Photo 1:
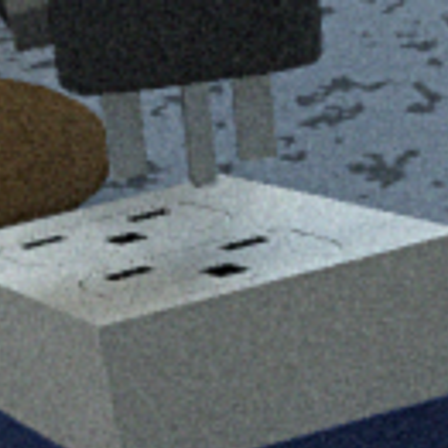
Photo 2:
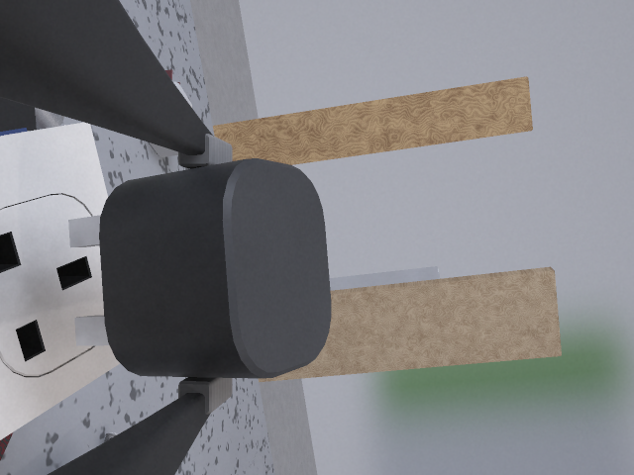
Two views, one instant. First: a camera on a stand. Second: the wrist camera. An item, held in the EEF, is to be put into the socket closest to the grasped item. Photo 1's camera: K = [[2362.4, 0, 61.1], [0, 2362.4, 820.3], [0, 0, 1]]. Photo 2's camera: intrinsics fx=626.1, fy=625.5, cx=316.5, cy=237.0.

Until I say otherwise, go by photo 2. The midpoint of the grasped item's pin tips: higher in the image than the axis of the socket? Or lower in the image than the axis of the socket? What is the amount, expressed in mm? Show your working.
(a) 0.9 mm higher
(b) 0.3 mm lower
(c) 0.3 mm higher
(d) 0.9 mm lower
Leading end at [110, 279], socket at [51, 282]
Gap along the axis ≈ 15.4 mm
Pushed straight in, it lands at [65, 279]
Its miss has a component of 3.7 px toward the top of the picture
Scale that way ≈ 4.02 px/mm
Offset = 3.7 / 4.02 = 0.9 mm
Answer: a
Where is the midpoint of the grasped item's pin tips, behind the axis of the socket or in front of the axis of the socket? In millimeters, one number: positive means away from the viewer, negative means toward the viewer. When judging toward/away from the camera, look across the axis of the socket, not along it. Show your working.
Photo 2: leading end at [110, 279], socket at [51, 282]
Photo 1: leading end at [199, 176], socket at [207, 264]
Let g be the gap along the axis, d the offset away from photo 2's camera, and s the offset downward in photo 2
s ≈ -0.9 mm
In photo 2 it looks 13.0 mm out along the axis: 0.63 g + 0.78 d = 13.0
In photo 1 it looks 14.3 mm out along the axis: 0.98 g - 0.19 d = 14.3
Solving: g = 15.4 mm, d = 4.2 mm
Answer: 4.2
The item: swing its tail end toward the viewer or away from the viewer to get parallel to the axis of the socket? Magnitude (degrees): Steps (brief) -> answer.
Leading end at [110, 279]
30 mm back along its center line: [209, 271]
If it were straight, that would be at [210, 280]
The difference has a component of 0.6 px toward the viewer
At about 2.86 px/mm, that's 0.6 / 2.86 = 0.2 mm
Its tail end leans asin(0.2 / 30) = 0° that way
Answer: 0°
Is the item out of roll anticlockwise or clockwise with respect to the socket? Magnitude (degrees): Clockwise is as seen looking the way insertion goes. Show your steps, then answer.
Across its leading end, its midline runs from [106, 221] to [113, 338]
Matched to the socket, that would run from [93, 223] to [126, 333]
So it's rolled about 17° clockwise
Answer: Clockwise, 17°
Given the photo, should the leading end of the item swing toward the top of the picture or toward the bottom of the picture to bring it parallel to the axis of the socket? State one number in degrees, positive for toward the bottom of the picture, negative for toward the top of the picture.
-4
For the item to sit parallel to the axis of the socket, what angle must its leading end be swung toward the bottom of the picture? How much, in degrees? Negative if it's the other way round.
-4
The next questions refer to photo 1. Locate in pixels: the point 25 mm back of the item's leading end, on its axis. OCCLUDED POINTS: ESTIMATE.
[183, 20]
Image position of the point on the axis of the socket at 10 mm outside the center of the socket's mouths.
[198, 206]
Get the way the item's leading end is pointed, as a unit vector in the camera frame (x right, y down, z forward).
[0.12, 0.91, 0.40]
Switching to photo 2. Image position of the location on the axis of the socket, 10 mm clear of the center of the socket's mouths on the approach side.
[79, 283]
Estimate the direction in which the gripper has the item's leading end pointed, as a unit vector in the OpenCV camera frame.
[-0.88, 0.09, 0.47]
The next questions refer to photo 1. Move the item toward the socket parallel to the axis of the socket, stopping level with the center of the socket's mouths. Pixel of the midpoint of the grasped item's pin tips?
[213, 268]
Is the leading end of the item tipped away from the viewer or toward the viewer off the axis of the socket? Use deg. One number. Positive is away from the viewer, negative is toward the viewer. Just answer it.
0
